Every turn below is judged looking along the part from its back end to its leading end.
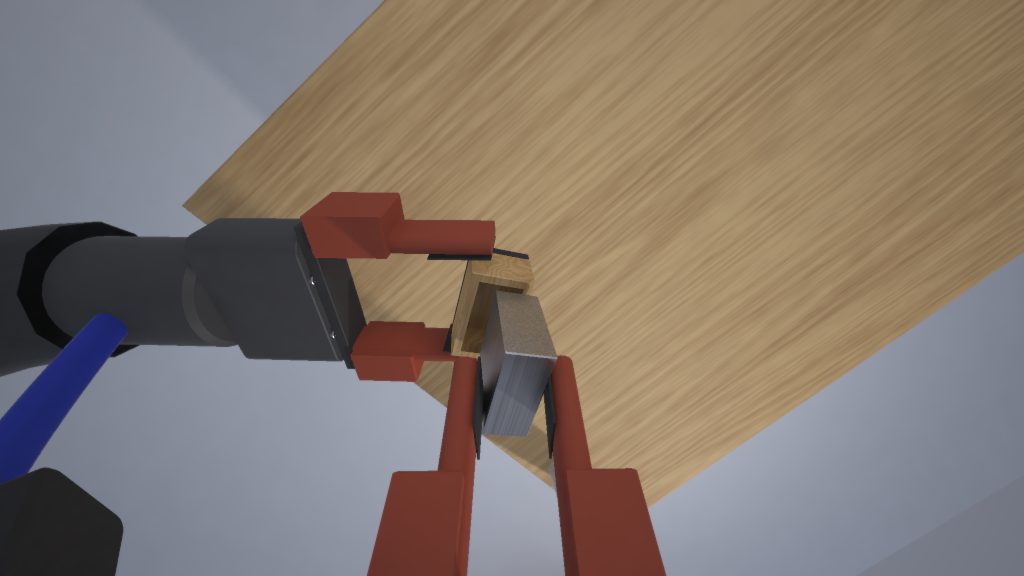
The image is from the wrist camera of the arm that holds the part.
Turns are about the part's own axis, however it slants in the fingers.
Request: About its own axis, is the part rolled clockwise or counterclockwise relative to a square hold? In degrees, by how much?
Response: clockwise, 14 deg
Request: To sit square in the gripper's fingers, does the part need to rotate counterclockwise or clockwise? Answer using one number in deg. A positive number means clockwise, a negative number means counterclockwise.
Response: -14
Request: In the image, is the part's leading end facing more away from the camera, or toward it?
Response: away
